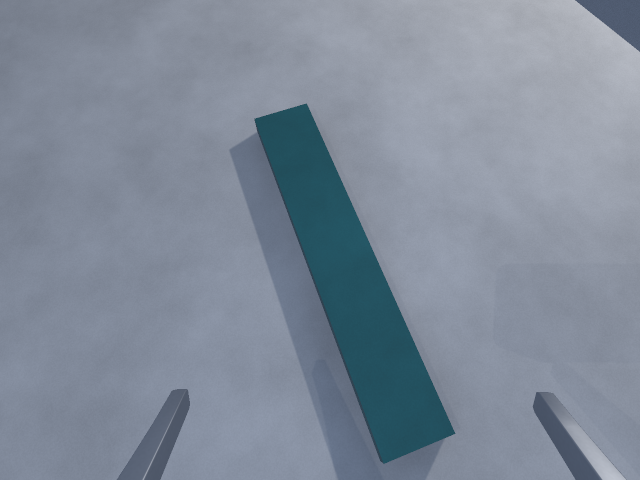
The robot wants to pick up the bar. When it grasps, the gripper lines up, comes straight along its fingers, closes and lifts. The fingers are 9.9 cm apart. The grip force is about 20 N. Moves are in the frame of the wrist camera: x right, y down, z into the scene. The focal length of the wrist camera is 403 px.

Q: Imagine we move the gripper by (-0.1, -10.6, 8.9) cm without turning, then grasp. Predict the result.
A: The fingers miss it, and close on air.

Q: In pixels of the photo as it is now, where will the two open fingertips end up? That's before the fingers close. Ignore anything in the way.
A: (244, 122) and (439, 121)

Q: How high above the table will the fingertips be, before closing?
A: 5.9 cm

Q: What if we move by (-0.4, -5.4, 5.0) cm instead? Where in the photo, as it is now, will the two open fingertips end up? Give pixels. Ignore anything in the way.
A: (218, 219) and (460, 219)

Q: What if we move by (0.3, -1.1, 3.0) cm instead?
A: (223, 333) and (498, 335)

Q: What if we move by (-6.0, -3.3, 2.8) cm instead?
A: (47, 274) and (324, 275)

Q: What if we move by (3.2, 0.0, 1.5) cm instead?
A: (302, 378) and (609, 381)

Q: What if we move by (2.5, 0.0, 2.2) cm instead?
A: (281, 372) and (572, 374)

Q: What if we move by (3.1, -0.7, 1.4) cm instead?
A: (298, 357) and (607, 359)

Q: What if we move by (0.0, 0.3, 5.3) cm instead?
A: (230, 354) and (466, 355)

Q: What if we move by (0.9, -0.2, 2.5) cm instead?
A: (239, 363) and (522, 365)
